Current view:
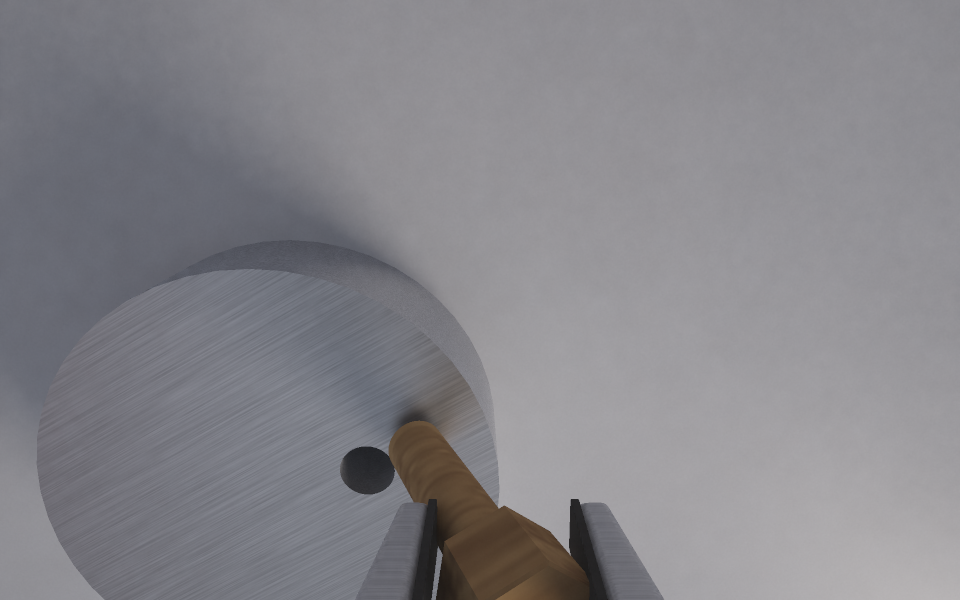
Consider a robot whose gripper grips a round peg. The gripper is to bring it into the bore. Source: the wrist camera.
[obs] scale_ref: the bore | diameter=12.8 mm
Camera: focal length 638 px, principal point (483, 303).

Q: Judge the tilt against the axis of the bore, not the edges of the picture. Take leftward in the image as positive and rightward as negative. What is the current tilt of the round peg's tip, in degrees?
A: 20°
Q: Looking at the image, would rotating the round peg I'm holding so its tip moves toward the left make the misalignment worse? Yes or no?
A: Yes
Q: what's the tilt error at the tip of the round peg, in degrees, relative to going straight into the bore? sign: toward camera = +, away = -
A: -7°
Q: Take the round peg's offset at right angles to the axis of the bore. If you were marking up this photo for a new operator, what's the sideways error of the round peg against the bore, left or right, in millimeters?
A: Right, 9.1 mm
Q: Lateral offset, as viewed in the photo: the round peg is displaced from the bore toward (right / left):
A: Right
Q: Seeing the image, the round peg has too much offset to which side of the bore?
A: The right
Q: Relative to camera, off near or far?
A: Near
